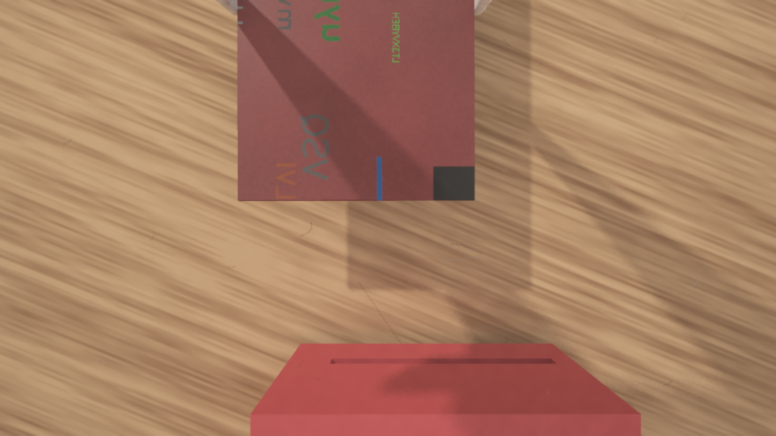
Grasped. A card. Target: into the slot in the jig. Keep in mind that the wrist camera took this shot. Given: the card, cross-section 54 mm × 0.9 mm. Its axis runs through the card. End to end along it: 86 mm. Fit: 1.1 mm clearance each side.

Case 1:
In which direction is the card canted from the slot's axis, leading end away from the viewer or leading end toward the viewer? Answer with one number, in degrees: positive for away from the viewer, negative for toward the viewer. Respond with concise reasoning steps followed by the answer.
If it were straight, the card would be seen about 93° from end-on
It's seen about 93° from end-on
Its tail end leans 93 - 93 = 0°
So: 0
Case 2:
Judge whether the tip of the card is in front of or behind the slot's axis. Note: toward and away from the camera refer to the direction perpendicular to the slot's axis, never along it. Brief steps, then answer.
Leading end at [356, 200], slot at [442, 361]
Gap along the axis ≈ 40.1 mm
Pushed straight in, it lands at [356, 375]
Its miss has a component of 15.8 px toward the viewer
Scale that way ≈ 1.83 px/mm
Offset = 15.8 / 1.83 = 8.6 mm
So: in front
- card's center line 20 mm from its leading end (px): [356, 113]
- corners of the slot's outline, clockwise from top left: [331, 358], [550, 358], [556, 363], [329, 363]
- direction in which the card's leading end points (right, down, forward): [0.00, 1.00, 0.00]
